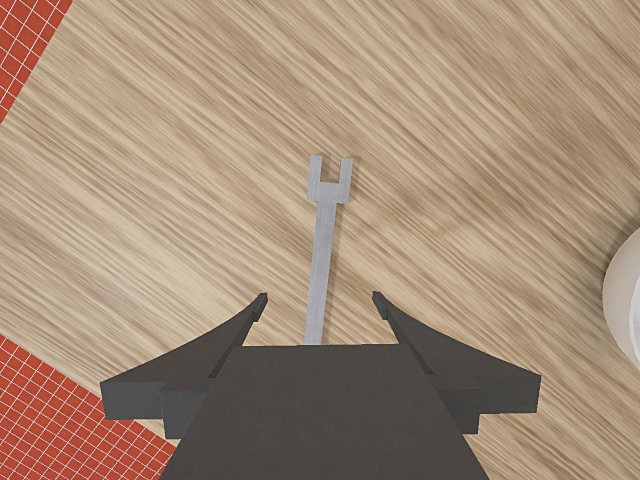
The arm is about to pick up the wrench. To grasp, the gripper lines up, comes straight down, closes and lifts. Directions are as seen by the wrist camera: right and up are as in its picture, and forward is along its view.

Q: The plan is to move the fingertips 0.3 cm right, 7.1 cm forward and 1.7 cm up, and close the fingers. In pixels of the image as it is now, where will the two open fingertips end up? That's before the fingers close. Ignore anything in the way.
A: (287, 260) and (359, 259)

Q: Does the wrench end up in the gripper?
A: Yes.

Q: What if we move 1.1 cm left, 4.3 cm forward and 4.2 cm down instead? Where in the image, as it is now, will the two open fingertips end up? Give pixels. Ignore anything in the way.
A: (264, 337) and (346, 336)

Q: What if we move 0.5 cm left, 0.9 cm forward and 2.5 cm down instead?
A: (263, 331) and (362, 329)

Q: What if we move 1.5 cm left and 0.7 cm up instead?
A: (244, 285) and (348, 283)

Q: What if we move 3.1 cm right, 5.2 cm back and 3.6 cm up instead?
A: (317, 238) and (471, 236)
